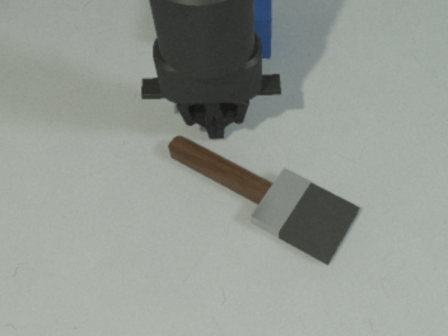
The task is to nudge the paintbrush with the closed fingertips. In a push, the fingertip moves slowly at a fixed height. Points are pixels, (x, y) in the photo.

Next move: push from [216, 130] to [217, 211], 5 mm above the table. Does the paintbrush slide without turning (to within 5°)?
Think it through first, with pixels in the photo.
In the photo, it goes mostly down.
The center of mass is at [273, 198].
The push's line passes left of the center of mass.
Pushing down, left of the center of mass, turns it counterclockwise.
Answer: No
